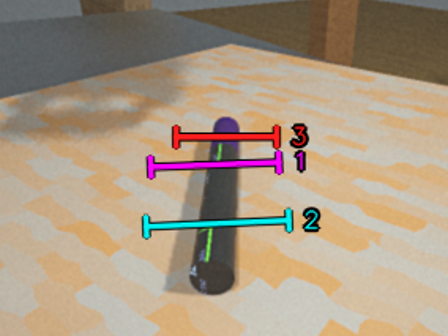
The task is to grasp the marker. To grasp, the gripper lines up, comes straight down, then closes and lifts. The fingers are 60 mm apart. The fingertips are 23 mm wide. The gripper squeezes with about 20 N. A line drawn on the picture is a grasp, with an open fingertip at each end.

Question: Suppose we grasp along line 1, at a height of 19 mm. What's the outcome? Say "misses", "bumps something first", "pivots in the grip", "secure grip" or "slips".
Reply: misses
